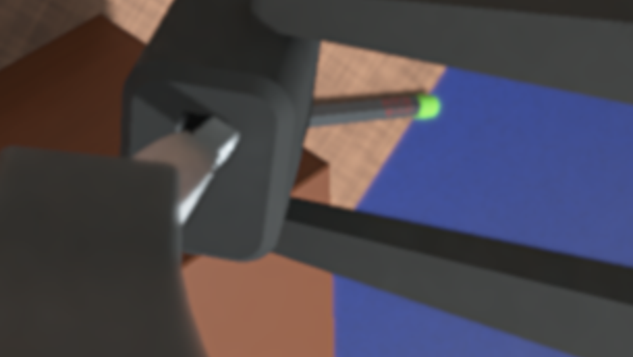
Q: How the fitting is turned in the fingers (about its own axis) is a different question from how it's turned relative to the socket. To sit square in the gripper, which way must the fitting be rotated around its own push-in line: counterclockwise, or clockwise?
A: It must be rotated counterclockwise, by 21 degrees.

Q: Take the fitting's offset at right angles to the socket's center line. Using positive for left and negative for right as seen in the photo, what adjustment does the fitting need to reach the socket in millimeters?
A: +3 mm

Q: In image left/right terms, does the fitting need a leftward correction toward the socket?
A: Yes

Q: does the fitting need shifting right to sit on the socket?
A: no

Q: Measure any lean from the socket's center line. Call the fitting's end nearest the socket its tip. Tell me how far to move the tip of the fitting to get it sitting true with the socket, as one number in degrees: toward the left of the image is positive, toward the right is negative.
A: 11°

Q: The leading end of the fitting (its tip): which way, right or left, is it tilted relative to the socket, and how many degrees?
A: Right, 11°

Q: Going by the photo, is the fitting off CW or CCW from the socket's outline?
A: It's off 21° CW.

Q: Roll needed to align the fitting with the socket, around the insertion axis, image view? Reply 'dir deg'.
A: ccw 21

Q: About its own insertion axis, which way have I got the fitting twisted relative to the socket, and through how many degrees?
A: Clockwise, through 21 degrees.

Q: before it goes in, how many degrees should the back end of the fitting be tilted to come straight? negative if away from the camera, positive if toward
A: -7°
